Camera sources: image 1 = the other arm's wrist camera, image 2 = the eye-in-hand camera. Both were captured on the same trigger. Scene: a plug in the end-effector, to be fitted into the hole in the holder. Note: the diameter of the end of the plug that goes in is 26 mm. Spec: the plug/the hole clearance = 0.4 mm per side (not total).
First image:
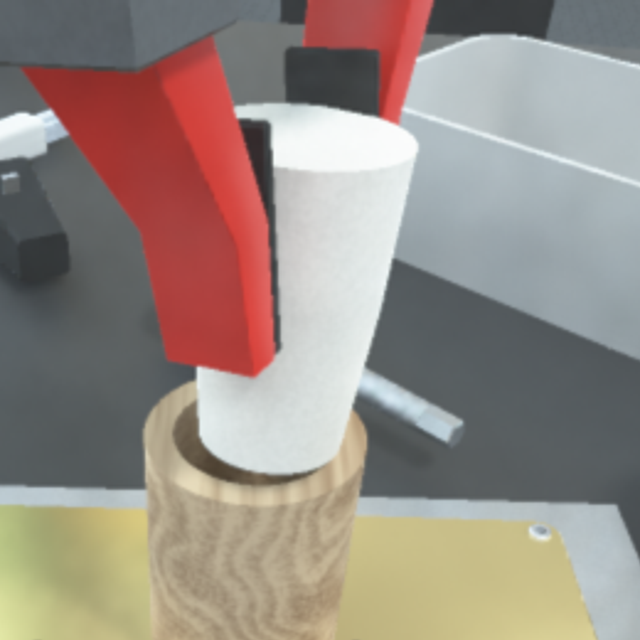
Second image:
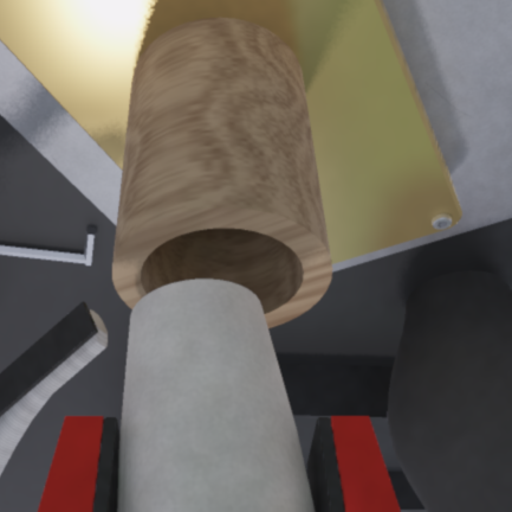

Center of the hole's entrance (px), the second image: (221, 279)
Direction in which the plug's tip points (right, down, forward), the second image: [-0.09, -0.77, 0.63]
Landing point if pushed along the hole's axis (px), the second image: (196, 295)
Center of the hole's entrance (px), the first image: (255, 433)

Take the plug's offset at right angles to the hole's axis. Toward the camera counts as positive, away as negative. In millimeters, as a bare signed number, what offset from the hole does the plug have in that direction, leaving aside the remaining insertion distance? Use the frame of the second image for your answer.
-4.6

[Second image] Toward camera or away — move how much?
4.6 mm toward the camera.
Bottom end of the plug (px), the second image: (196, 317)
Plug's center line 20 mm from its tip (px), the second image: (207, 433)
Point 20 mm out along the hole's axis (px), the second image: (224, 392)
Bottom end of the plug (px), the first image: (270, 433)

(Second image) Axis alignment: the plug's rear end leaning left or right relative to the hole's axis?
Right
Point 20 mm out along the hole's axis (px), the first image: (262, 322)
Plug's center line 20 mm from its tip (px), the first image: (284, 311)
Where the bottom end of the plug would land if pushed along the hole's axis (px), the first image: (268, 456)

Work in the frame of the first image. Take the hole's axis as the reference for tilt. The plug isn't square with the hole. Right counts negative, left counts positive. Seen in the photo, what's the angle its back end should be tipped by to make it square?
2°

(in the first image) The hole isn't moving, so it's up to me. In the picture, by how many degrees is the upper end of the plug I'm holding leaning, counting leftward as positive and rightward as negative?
-2°

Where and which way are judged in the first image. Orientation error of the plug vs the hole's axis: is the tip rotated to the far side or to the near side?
Near side
